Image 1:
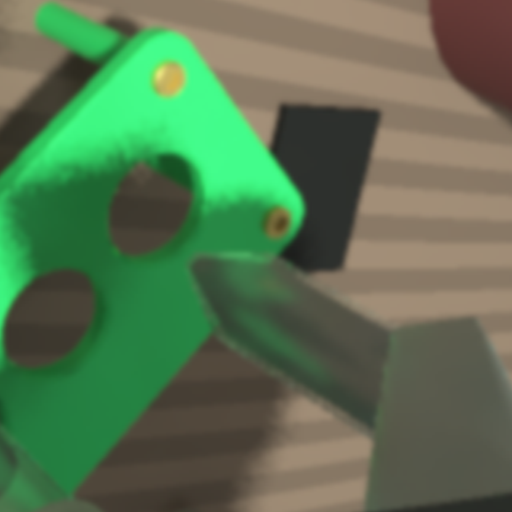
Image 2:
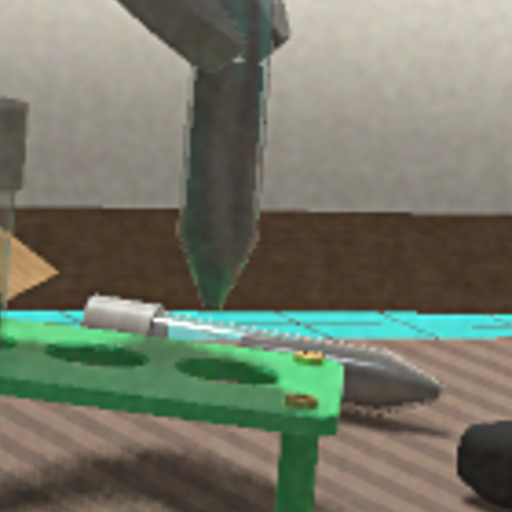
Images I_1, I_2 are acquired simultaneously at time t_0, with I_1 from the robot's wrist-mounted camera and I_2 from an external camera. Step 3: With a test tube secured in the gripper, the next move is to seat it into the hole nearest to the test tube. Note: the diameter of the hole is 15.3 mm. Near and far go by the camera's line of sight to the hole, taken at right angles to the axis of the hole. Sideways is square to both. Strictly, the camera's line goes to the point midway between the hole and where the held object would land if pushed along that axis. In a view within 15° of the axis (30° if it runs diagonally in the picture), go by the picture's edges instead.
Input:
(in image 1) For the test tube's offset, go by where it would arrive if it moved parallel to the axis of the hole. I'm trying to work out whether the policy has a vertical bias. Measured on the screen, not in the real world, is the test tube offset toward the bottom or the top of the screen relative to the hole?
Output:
Bottom
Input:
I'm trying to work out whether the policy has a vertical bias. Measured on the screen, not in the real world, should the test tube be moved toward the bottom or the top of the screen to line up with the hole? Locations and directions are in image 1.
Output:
Top
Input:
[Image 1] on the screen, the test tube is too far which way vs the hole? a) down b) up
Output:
a
